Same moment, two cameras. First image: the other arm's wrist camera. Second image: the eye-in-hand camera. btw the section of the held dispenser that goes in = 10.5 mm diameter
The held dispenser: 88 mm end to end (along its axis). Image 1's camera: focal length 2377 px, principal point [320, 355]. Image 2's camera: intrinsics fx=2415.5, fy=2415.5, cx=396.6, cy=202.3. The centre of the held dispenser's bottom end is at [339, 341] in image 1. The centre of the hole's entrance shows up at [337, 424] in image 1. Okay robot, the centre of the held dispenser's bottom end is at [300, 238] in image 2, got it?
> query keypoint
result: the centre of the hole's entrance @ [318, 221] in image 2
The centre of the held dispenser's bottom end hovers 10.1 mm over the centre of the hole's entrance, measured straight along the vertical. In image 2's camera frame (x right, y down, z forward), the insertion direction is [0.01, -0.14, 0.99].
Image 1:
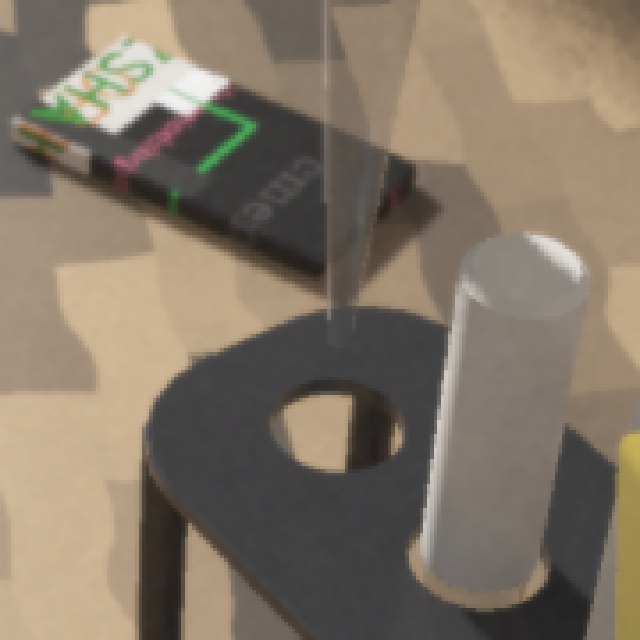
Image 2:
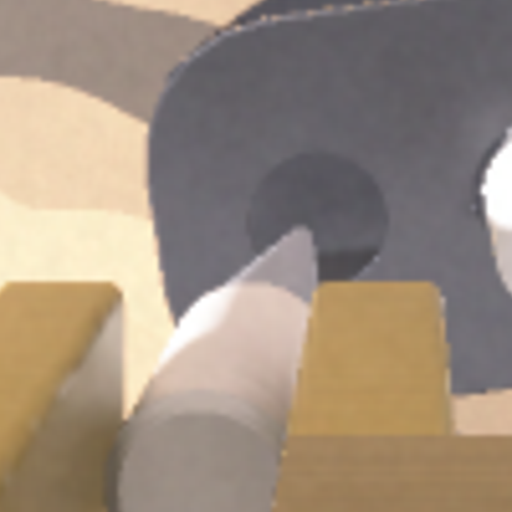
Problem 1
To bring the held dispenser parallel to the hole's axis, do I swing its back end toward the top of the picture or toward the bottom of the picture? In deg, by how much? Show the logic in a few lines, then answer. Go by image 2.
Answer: Tip at [300, 238]
50 mm back along its center line: [256, 350]
If it were straight, that would be at [264, 350]
The difference has a component of 0.3 px toward the bottom of the picture
At about 13.93 px/mm, that's 0.3 / 13.93 = 0.0 mm
Its back end leans asin(0.0 / 50) = 0° that way
=> 0 deg
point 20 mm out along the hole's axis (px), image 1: [353, 268]
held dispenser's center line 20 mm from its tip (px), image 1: [354, 174]
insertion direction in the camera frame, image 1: [-0.07, 0.75, 0.66]
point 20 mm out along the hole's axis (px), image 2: [308, 256]
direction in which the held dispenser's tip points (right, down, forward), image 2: [0.02, -0.14, 0.99]
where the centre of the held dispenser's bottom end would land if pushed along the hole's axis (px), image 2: [306, 221]
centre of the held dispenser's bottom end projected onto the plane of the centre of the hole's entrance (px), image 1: [331, 417]
